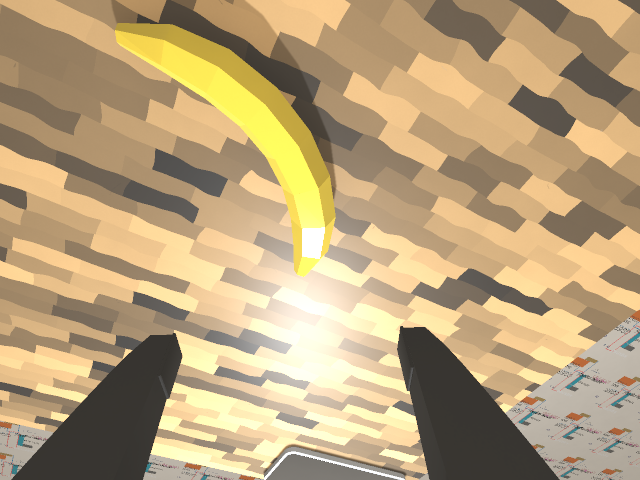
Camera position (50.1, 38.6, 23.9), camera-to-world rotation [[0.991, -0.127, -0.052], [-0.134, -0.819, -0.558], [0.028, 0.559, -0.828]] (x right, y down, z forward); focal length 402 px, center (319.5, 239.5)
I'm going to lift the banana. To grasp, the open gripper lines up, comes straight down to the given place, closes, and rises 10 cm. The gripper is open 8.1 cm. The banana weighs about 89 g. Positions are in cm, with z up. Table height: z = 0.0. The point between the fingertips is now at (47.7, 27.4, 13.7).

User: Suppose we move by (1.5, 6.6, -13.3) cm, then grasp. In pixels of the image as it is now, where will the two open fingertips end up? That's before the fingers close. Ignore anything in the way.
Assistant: (230, 73) and (377, 70)

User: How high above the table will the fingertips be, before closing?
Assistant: 0.4 cm

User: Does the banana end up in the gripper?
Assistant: No.

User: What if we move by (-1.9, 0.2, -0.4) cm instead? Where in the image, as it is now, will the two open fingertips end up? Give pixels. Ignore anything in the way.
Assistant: (131, 339) and (346, 332)

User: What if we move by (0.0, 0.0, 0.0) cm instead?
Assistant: (179, 344) and (398, 337)

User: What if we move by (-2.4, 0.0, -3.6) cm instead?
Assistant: (147, 287) and (328, 282)

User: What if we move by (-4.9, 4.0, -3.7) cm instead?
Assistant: (51, 217) and (256, 212)

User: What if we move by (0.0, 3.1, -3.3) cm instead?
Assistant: (175, 227) and (380, 221)

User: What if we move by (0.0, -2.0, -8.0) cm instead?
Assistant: (228, 258) and (372, 254)

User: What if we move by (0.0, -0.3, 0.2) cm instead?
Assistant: (180, 354) and (399, 347)
